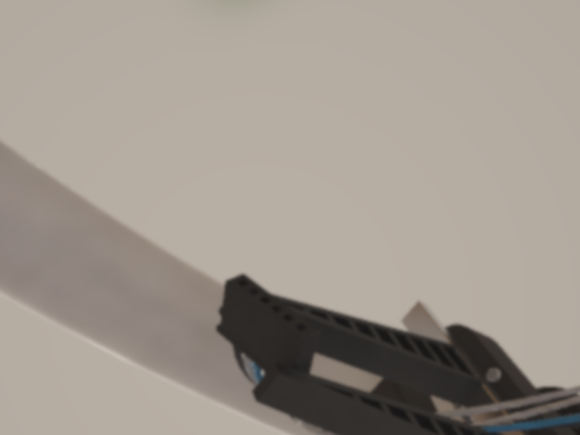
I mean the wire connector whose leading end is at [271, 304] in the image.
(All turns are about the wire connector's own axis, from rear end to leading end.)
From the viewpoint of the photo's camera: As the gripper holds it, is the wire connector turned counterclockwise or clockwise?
Counterclockwise
